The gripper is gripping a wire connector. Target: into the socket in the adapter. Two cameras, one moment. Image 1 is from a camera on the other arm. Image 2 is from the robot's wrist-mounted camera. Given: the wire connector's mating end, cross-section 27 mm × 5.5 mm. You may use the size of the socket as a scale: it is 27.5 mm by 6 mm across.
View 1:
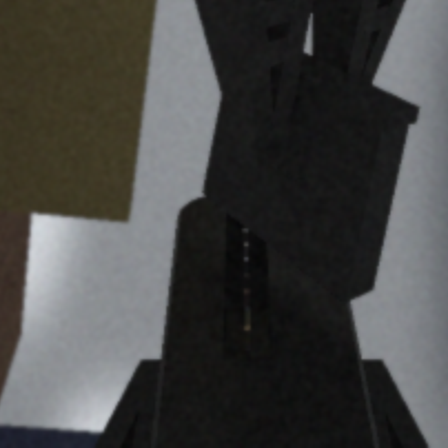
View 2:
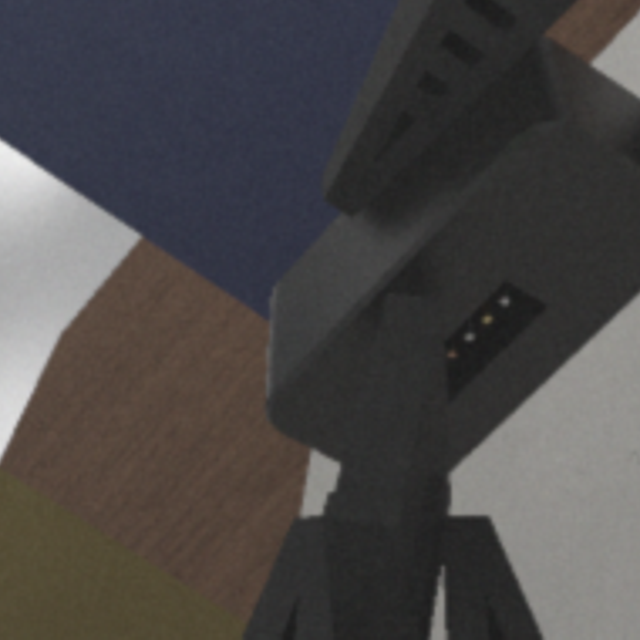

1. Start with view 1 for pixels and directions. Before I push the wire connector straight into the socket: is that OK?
No. Swing the wire connector's tail end 11° to the left and 9° nearer to the camera, pivoting on its leading end. Twist it 41° clockwise, as seen from its tail end. Move the wire connector 4.5 mm to the left and 0.7 mm further from the camera. Then slide it straight in.
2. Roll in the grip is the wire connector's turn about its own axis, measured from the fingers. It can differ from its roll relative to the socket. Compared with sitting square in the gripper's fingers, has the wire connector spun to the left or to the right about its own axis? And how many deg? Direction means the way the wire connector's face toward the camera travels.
right, 2°
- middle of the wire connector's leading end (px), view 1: [280, 239]
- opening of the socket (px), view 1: [246, 273]
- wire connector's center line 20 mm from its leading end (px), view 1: [310, 94]
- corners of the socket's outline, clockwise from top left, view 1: [225, 208], [264, 207], [273, 359], [223, 360]
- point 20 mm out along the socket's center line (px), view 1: [245, 140]
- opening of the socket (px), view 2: [444, 374]
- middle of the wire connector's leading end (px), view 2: [421, 399]
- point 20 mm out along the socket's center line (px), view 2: [465, 562]
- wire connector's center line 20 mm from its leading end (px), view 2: [379, 599]
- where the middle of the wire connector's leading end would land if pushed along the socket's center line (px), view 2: [416, 351]
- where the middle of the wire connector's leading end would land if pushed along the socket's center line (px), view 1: [280, 277]
